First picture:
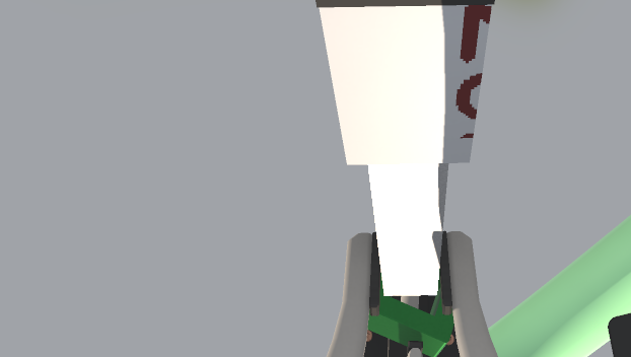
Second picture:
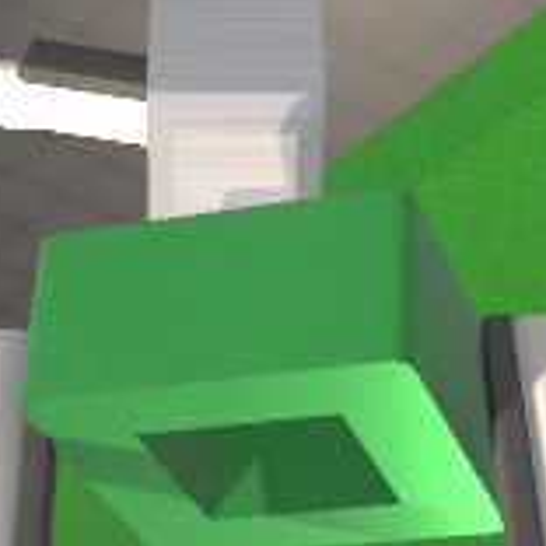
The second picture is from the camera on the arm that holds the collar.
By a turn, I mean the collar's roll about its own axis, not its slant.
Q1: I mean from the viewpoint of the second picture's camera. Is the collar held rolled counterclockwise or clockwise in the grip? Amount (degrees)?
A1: Counterclockwise, 18°
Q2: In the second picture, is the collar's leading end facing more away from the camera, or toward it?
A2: Away
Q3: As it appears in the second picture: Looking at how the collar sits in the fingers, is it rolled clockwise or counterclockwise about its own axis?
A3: Counterclockwise
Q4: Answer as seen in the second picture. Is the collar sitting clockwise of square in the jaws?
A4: No
